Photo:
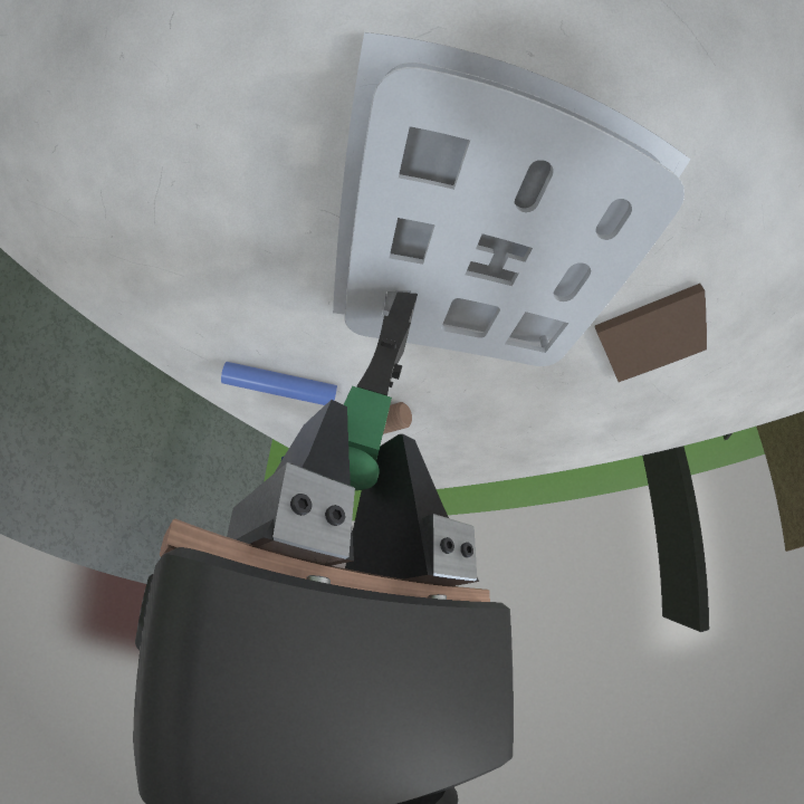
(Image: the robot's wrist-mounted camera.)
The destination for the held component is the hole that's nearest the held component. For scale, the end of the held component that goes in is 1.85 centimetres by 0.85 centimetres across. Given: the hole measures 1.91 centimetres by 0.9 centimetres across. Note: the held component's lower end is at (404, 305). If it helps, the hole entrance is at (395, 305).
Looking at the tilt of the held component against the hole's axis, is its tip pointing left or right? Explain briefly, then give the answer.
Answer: Tip at (404, 305)
50 mm back along its center line: (370, 404)
If it were straight, that would be at (398, 408)
The difference has a component of 28.5 px left
At about 2.9 px/mm, that's 28.5 / 2.9 = 9.8 mm
Its back end leans asin(9.8 / 50) = 11° that way, so its tip points right
Answer: Right
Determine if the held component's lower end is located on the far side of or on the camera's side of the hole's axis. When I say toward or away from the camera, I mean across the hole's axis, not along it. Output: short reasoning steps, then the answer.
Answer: Tip at (404, 305), hole at (395, 305)
Gap along the axis ≈ 3.2 mm
Pushed straight in, it lands at (405, 300)
Its miss has a component of 5.9 px towards the camera
Scale that way ≈ 1.64 px/mm
Offset = 5.9 / 1.64 = 3.6 mm
Answer: Camera's side
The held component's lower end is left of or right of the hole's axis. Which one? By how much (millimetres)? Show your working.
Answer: Tip at (404, 305), hole at (395, 305)
Gap along the axis ≈ 3.2 mm
Pushed straight in, it lands at (405, 300)
Its miss has a component of 9.7 px right
Scale that way ≈ 2.3 px/mm
Offset = 9.7 / 2.3 = 4.2 mm
Answer: Right, 4.2 mm
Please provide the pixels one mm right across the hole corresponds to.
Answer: 2.3
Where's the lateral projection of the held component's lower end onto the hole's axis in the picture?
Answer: (394, 310)
